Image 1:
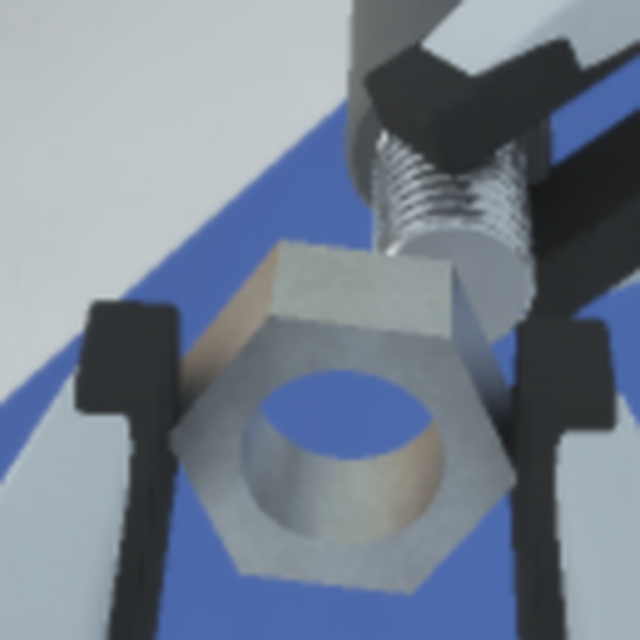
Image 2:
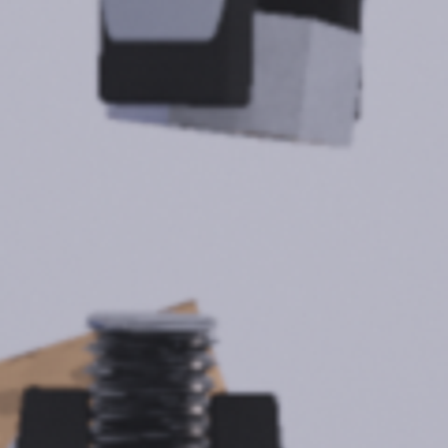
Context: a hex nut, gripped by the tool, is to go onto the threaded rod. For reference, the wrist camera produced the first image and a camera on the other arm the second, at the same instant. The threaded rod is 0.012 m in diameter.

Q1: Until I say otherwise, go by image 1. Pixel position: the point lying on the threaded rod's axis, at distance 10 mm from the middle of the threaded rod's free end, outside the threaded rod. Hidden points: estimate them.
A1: (456,370)
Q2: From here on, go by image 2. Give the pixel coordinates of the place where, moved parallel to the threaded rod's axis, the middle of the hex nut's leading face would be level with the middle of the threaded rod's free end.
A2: (223,313)
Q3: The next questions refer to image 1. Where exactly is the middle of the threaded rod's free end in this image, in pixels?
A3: (453,290)
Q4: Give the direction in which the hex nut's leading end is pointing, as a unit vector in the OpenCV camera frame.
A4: [0.01, -0.36, 0.93]
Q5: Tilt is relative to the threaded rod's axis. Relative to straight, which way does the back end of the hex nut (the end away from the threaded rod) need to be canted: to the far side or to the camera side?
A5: Far side
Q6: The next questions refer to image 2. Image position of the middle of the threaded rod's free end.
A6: (152,316)
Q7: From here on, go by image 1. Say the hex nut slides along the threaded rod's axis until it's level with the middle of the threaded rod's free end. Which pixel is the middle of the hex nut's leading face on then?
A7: (353,246)
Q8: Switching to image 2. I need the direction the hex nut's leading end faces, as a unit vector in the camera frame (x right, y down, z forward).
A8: [-0.12, 0.99, -0.03]
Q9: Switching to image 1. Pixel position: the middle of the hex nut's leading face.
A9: (348,377)
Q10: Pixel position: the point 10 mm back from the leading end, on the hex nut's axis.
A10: (342,458)
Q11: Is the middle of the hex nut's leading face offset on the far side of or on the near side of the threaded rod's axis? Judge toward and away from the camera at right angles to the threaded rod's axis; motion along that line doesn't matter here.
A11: near side
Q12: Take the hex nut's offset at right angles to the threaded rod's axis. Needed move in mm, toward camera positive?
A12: -3.8 mm
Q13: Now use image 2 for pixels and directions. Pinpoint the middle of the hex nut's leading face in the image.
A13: (228,133)
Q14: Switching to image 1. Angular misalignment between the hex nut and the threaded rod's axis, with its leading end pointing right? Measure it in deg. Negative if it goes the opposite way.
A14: +1
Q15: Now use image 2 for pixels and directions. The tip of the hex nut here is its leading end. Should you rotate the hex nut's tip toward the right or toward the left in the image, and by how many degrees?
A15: Toward the right, 5°
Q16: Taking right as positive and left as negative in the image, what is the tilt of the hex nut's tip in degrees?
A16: -5°
